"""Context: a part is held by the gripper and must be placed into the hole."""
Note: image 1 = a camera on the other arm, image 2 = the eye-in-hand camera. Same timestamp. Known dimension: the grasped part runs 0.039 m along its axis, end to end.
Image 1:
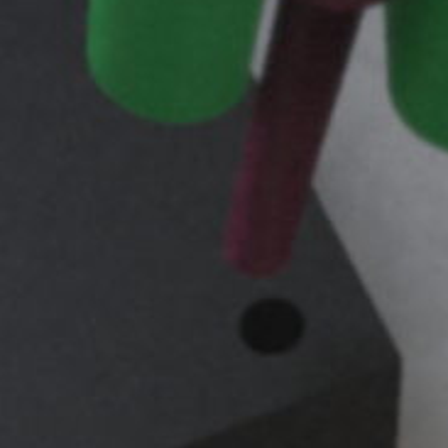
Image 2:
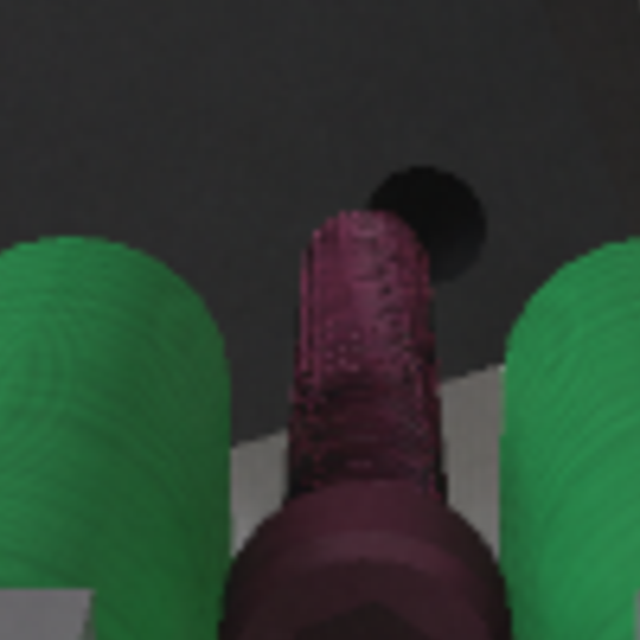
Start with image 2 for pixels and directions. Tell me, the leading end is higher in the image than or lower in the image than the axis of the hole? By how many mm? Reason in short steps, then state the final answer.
Leading end at (365, 268), hole at (425, 225)
Gap along the axis ≈ 10.7 mm
Pushed straight in, it lands at (411, 198)
Its miss has a component of 26.4 px up in the image
Scale that way ≈ 18.76 px/mm
Offset = 26.4 / 18.76 = 1.4 mm
=> 1.4 mm higher
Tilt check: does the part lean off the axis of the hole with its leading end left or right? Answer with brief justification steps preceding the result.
Leading end at (365, 268)
30 mm back along its center line: (365, 555)
If it were straight, that would be at (176, 556)
The difference has a component of 185.1 px right
At about 28.58 px/mm, that's 185.1 / 28.58 = 6.5 mm
Its back end leans asin(6.5 / 30) = 13° that way, so its leading end points left
=> left
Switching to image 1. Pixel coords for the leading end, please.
(256, 251)
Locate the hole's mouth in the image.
(271, 325)
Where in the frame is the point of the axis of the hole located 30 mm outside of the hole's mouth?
(247, 122)
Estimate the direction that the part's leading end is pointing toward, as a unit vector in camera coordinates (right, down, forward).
[-0.22, 0.46, 0.86]
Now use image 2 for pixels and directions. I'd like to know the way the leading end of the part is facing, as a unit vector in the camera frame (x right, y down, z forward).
[0.00, -0.26, 0.97]
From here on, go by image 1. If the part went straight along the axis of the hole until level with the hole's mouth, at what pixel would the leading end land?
(264, 313)
